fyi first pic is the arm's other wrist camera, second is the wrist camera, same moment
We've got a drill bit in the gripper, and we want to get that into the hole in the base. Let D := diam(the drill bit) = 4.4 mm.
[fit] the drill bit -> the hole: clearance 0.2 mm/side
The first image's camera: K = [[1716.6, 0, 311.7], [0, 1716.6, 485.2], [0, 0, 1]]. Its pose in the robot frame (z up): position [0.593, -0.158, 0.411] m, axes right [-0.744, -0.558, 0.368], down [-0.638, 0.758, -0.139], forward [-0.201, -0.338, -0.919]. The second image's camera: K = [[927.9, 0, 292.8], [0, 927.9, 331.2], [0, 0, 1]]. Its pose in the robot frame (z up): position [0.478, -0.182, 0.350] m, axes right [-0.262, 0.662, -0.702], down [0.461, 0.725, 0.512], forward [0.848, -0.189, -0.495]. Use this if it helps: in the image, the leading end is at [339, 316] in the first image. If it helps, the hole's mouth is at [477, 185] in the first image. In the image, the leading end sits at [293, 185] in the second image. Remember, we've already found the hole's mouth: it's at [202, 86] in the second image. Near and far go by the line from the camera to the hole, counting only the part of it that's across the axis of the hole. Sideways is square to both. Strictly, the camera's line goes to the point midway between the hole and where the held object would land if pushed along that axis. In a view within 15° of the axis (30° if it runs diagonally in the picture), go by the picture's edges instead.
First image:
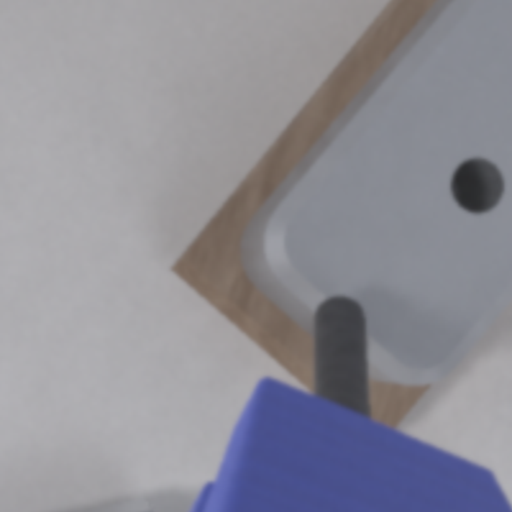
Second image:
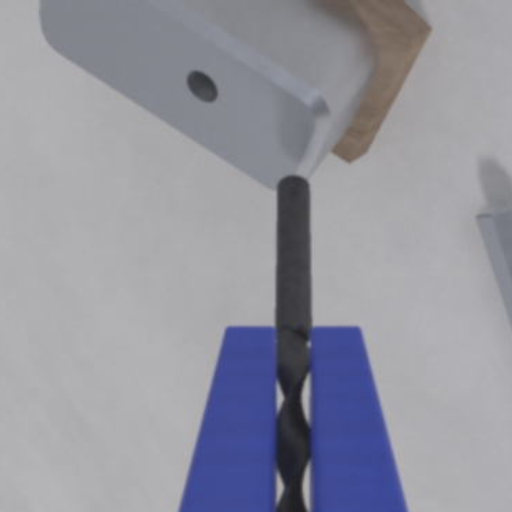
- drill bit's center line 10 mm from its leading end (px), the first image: [341, 372]
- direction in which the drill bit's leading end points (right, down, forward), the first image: [0.00, -0.53, 0.85]
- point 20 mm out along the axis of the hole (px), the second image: [113, 180]
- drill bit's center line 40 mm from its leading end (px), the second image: [293, 448]
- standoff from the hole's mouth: 3.6 mm
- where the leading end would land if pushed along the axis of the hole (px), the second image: [306, 168]
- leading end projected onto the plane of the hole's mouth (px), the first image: [330, 317]
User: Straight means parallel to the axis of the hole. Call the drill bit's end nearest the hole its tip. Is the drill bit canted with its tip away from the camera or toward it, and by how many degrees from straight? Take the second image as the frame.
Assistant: Tip away from the camera, 17°
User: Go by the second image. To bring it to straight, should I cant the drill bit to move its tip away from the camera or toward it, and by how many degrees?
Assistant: Tip toward the camera, 17°
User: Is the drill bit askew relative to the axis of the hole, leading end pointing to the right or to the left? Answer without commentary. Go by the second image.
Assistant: left
